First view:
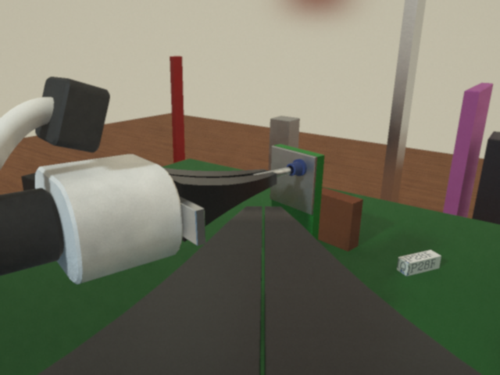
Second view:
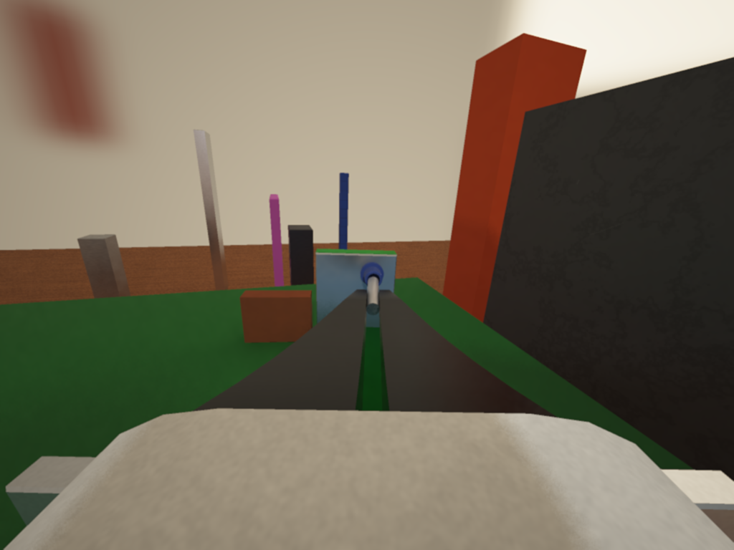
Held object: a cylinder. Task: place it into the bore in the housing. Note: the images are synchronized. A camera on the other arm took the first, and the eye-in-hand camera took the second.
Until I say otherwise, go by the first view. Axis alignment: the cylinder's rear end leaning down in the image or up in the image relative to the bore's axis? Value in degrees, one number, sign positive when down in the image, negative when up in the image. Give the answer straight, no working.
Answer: -2
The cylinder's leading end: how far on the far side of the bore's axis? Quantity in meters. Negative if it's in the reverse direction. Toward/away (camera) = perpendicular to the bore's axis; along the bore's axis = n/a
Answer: 0.001
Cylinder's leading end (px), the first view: (288, 170)
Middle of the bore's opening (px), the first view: (290, 169)
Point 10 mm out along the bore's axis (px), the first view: (281, 172)
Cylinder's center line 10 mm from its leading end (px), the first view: (279, 172)
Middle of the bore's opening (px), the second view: (373, 279)
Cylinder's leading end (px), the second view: (373, 281)
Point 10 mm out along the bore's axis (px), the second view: (375, 285)
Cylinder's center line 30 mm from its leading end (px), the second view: (372, 303)
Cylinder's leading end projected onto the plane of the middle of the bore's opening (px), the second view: (372, 280)
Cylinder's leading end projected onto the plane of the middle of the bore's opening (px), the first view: (290, 170)
